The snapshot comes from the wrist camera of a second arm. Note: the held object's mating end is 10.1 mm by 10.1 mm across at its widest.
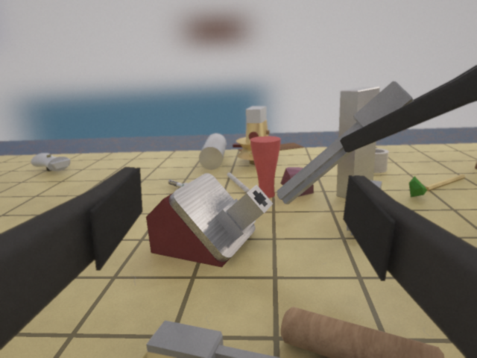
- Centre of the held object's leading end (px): (282, 198)
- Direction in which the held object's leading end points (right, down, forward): [-0.69, 0.63, 0.36]
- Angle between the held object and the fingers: 17 degrees
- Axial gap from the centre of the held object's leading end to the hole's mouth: 11.6 mm
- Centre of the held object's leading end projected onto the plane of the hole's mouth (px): (269, 208)
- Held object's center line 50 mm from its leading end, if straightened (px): (346, 146)
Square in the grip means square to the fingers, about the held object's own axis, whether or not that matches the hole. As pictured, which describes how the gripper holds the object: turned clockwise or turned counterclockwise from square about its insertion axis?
It's held turned clockwise from square.
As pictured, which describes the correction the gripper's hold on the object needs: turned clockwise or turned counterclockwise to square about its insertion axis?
It needs to be turned counterclockwise.
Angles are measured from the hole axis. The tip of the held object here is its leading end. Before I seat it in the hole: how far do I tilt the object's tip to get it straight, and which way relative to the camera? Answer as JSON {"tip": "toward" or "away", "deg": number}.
{"tip": "away", "deg": 8}
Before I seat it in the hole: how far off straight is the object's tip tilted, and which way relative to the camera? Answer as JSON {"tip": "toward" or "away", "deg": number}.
{"tip": "toward", "deg": 8}
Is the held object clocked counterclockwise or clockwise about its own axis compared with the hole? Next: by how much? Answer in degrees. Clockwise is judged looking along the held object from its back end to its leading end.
Hard to tell from this view: somewhere between 45 degrees clockwise and 16 degrees clockwise. I'd look again from closer, or from another side.
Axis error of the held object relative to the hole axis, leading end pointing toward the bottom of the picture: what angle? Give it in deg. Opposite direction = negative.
1
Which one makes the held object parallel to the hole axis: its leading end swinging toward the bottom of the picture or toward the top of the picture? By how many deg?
Up, 1 degree
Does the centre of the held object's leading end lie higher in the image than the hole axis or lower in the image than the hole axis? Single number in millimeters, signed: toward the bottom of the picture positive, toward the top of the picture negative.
8.4
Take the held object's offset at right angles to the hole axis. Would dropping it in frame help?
No
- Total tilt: 8 degrees
